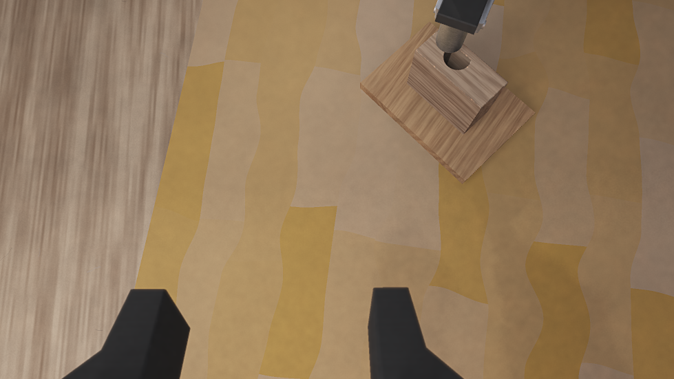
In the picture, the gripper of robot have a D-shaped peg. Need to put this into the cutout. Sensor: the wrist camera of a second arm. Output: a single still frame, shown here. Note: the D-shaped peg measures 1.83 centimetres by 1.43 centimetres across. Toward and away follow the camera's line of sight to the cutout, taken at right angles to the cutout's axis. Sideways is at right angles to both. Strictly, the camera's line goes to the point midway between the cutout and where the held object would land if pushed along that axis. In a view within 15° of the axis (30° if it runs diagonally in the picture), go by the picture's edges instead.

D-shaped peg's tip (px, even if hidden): (449, 41)
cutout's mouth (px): (457, 57)
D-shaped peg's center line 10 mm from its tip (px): (452, 32)
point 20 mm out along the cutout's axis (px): (464, 40)
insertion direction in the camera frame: [0.02, 0.24, 0.97]
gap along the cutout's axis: 6.6 mm
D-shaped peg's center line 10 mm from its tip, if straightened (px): (452, 32)
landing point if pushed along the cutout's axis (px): (446, 47)
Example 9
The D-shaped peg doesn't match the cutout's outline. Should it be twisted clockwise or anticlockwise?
clockwise
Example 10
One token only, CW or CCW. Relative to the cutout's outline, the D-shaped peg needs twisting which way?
CW
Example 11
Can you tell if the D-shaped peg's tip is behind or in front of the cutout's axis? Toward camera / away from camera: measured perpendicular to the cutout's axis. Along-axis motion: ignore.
behind
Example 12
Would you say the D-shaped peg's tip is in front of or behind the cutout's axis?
behind
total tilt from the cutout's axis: 0°
